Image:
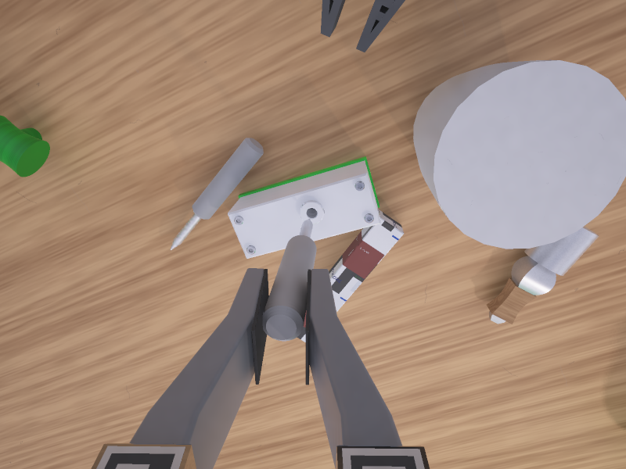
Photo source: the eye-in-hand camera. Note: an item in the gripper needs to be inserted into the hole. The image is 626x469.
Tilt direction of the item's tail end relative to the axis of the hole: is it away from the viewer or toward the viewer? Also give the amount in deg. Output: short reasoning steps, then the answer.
If it were straight, the item would be seen about 22° from end-on
It's seen about 22° from end-on
Its tail end leans 22 - 22 = 0°
=> 0°
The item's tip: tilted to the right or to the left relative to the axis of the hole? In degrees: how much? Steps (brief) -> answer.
Tip at (309,219)
50 mm back along its center line: (298,261)
If it were straight, that would be at (298,261)
The difference has a component of 0.0 px to the left
At about 2.34 px/mm, that's 0.0 / 2.34 = 0.0 mm
Its tail end leans asin(0.0 / 50) = 0° that way
=> 0°
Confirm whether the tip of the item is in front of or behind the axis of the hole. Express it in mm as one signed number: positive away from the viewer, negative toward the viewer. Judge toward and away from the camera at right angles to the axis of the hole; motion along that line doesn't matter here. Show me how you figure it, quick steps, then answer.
Tip at (309,219), hole at (311,213)
Gap along the axis ≈ 3.7 mm
Pushed straight in, it lands at (309,217)
Its miss has a component of 4.1 px away from the viewer
Scale that way ≈ 1.69 px/mm
Offset = 4.1 / 1.69 = 2.4 mm
=> 2.4
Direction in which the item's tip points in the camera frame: [0.08, -0.39, 0.92]
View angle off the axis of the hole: 21°
